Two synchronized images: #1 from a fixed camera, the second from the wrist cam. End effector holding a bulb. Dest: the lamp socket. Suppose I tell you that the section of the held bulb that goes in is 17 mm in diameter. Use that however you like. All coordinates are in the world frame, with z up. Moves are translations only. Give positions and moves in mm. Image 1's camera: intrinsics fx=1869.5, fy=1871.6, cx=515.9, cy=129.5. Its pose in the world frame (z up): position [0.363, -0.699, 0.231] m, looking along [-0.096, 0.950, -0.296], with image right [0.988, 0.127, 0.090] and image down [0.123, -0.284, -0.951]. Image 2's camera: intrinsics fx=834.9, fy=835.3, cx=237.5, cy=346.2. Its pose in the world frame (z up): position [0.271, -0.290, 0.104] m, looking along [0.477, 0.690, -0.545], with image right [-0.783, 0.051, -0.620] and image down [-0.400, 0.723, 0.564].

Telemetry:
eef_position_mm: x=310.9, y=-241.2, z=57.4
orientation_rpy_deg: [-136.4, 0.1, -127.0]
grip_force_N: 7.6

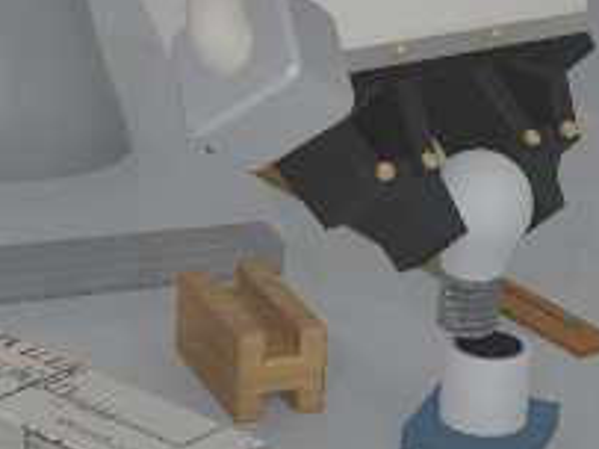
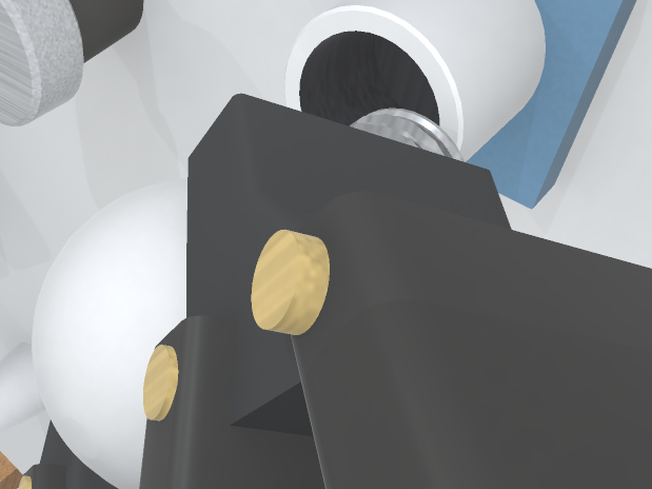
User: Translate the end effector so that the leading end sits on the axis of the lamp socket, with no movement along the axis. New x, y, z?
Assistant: x=317.9, y=-245.9, z=57.4
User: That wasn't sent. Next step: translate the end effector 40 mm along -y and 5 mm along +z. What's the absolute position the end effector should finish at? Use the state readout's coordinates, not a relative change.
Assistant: x=310.9, y=-281.2, z=62.4
